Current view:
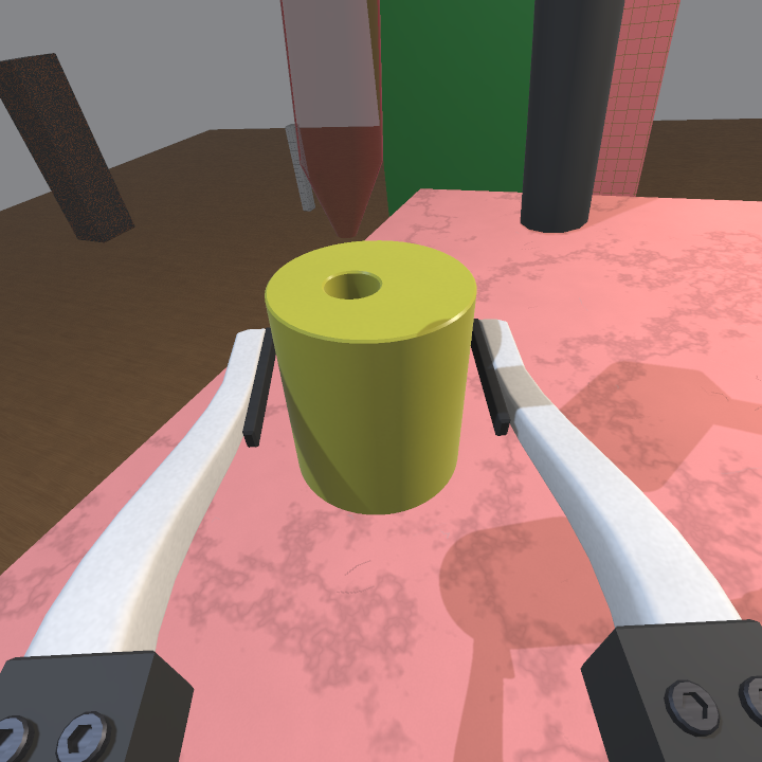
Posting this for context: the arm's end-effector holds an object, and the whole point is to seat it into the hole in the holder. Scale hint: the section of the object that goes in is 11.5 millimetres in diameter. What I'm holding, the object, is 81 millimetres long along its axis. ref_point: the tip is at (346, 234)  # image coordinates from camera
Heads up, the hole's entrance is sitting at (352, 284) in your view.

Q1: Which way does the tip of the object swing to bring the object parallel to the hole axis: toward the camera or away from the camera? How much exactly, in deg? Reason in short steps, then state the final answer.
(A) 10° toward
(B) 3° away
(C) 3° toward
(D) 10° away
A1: Tip at (346, 234)
20 mm back along its center line: (335, 76)
If it were straight, that would be at (335, 77)
The difference has a component of 1.1 px away from the camera
At about 1.04 px/mm, that's 1.1 / 1.04 = 1.1 mm
Its rear end leans asin(1.1 / 20) = 3° that way, so its tip points toward the camera
So: B

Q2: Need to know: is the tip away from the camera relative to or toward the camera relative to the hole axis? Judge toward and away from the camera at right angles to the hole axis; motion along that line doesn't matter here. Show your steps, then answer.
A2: Tip at (346, 234), hole at (352, 284)
Gap along the axis ≈ 19.5 mm
Pushed straight in, it lands at (354, 342)
Its miss has a component of 57.4 px toward the camera
Scale that way ≈ 2.65 px/mm
Offset = 57.4 / 2.65 = 21.7 mm
So: Toward
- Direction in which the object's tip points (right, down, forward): [0.03, 0.81, 0.59]
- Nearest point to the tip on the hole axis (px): (345, 189)
